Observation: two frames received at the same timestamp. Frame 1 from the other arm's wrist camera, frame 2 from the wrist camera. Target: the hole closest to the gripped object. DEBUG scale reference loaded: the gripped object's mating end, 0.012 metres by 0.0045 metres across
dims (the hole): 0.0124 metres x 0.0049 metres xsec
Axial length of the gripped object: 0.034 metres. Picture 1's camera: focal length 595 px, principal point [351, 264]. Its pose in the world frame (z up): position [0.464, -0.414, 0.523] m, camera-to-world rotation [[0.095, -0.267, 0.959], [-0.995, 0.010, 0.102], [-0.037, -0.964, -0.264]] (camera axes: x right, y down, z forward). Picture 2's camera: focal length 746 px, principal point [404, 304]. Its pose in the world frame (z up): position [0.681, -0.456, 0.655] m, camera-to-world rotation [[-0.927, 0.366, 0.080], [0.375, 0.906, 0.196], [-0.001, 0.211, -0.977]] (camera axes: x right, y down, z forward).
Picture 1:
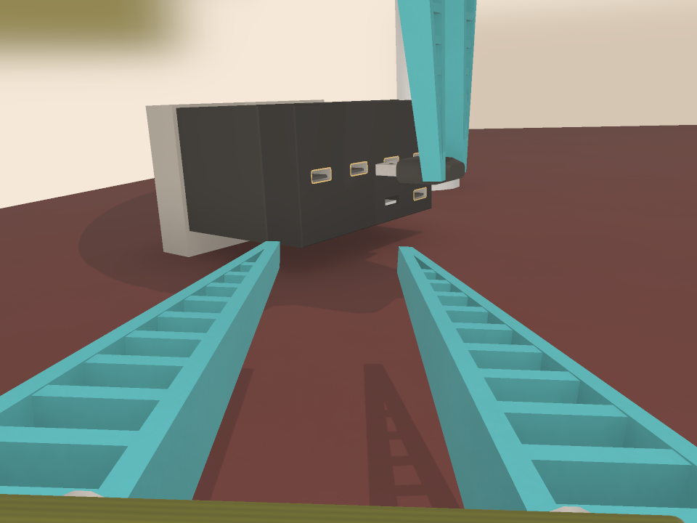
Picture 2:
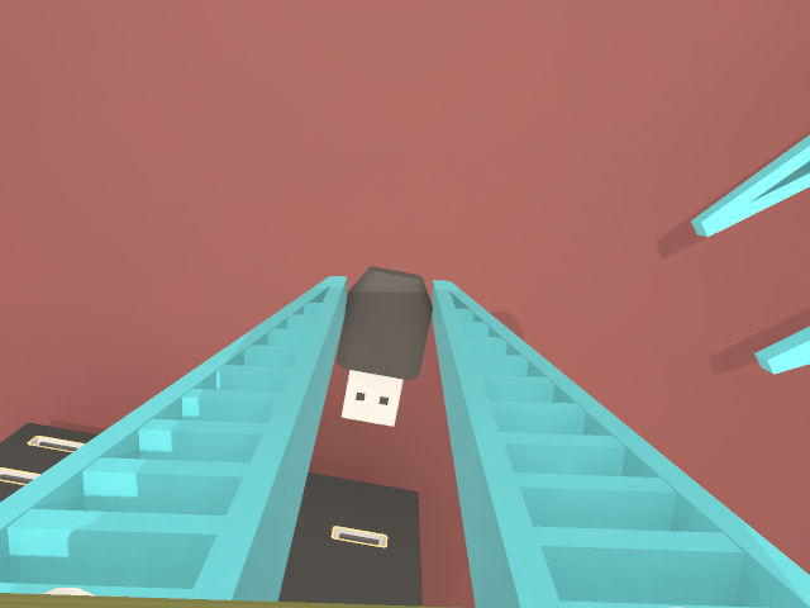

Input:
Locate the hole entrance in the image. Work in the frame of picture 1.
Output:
[321, 175]

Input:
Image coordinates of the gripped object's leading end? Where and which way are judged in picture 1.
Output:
[383, 168]

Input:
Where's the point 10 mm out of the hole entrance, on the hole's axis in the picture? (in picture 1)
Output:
[338, 176]

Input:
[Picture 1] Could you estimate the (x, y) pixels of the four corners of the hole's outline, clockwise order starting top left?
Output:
[311, 171], [330, 168], [330, 179], [312, 182]

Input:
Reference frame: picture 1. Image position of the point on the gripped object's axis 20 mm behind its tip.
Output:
[425, 169]

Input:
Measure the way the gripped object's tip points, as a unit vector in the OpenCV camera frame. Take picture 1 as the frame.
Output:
[-0.78, -0.14, 0.61]

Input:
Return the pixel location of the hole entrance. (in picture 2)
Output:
[359, 536]

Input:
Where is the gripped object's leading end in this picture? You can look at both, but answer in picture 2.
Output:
[367, 418]

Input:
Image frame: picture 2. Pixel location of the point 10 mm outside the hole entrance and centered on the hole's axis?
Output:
[367, 499]

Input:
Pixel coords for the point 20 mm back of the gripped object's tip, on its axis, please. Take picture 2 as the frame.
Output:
[384, 334]

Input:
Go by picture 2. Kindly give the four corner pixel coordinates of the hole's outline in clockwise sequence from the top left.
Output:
[335, 527], [385, 535], [384, 546], [333, 537]

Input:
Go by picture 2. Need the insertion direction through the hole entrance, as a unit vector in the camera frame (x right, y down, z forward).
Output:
[-0.19, 0.96, 0.21]

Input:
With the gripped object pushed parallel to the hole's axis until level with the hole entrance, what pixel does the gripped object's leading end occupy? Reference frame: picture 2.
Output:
[344, 543]

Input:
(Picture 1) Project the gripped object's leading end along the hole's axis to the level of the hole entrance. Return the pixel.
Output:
[326, 165]

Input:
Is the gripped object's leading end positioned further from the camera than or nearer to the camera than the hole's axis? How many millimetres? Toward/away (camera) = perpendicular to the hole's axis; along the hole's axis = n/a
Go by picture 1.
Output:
2.8 mm further

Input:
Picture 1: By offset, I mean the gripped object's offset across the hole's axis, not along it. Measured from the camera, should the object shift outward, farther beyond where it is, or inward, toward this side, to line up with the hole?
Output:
Inward

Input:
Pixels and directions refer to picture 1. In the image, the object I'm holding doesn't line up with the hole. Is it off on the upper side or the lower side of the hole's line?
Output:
upper

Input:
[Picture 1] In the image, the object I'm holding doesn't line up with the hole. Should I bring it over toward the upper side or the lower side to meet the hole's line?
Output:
lower

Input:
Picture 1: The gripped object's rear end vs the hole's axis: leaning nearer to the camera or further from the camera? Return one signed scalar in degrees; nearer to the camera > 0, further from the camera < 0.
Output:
0

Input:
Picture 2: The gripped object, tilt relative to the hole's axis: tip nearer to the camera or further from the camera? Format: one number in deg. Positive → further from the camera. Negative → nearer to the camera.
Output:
0
